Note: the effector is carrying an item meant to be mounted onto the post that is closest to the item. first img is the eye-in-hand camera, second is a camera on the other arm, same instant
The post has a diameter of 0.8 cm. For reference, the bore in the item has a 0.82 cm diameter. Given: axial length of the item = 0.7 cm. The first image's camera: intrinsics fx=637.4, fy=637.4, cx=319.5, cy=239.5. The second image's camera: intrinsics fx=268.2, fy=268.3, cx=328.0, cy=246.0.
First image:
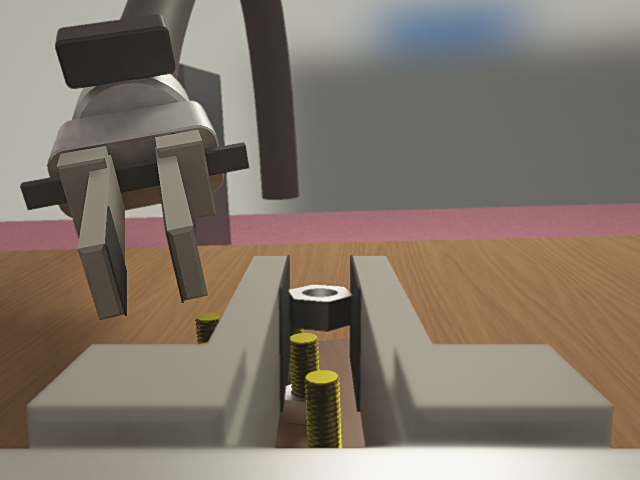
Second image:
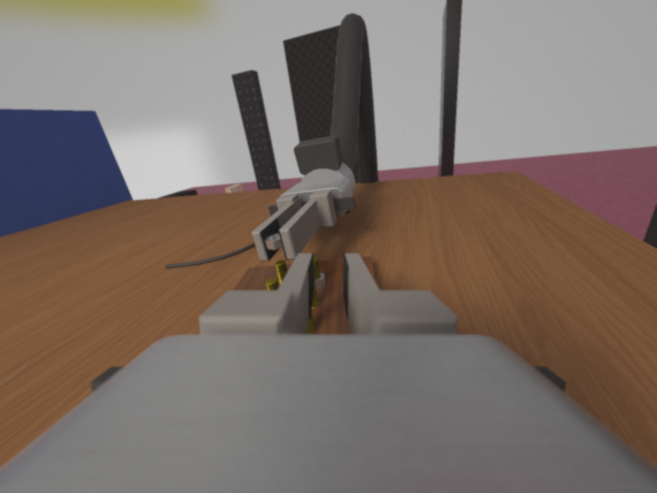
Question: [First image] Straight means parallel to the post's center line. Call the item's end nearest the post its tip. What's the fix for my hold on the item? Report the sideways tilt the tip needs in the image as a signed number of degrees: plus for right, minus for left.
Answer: 2°
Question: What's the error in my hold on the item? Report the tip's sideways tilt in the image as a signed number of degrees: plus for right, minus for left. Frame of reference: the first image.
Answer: -2°
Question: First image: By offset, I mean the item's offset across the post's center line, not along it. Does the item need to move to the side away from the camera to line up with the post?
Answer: Yes
